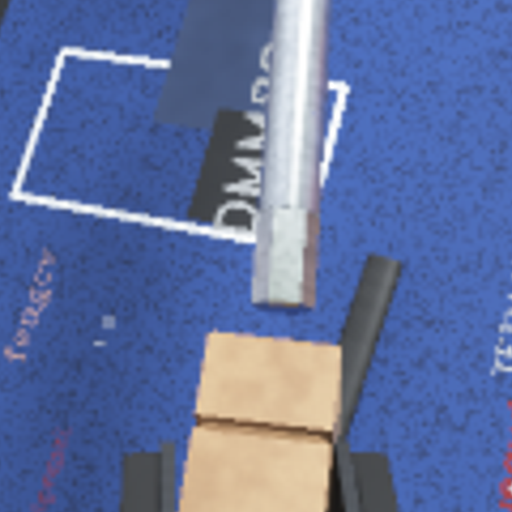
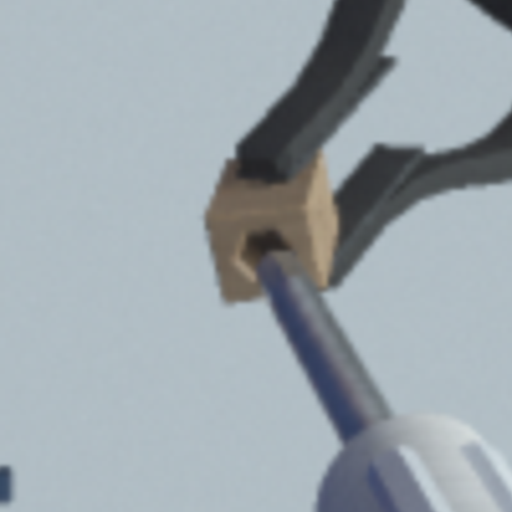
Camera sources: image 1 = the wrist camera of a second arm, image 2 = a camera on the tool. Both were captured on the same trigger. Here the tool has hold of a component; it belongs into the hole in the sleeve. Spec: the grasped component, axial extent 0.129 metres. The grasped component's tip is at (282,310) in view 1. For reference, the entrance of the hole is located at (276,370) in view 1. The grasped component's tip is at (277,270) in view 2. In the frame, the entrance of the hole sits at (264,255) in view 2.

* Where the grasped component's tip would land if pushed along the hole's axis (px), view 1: (275,358)
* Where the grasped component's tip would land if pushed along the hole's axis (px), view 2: (282,253)
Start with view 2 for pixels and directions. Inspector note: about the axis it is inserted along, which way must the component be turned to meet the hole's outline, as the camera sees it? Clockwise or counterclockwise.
counterclockwise
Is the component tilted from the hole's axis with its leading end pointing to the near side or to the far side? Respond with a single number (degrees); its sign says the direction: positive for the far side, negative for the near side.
+7
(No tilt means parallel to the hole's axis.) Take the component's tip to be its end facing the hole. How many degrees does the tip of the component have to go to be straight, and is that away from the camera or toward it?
7°, toward the camera
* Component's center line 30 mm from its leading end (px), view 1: (300,39)
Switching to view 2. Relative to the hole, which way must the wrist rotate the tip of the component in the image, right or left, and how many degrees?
Right, 18 degrees
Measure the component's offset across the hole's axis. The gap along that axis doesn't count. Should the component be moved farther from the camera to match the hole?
Yes
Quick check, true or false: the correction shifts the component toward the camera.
False
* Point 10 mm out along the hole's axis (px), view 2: (255,286)
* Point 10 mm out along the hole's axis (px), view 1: (288,284)
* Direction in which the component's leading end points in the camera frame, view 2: [-0.34, -0.29, 0.89]
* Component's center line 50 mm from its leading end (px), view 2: (378,447)
